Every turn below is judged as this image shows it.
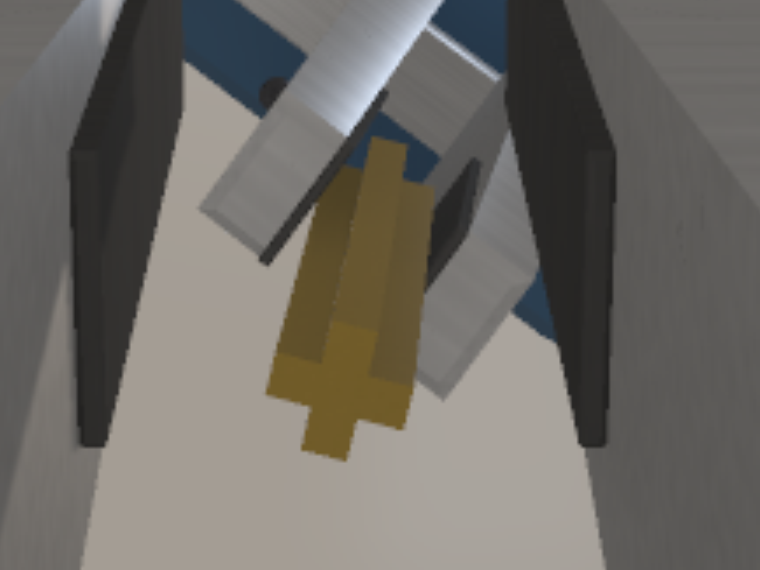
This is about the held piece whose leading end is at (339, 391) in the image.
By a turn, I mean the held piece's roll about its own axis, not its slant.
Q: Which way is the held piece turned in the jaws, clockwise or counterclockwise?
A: Counterclockwise
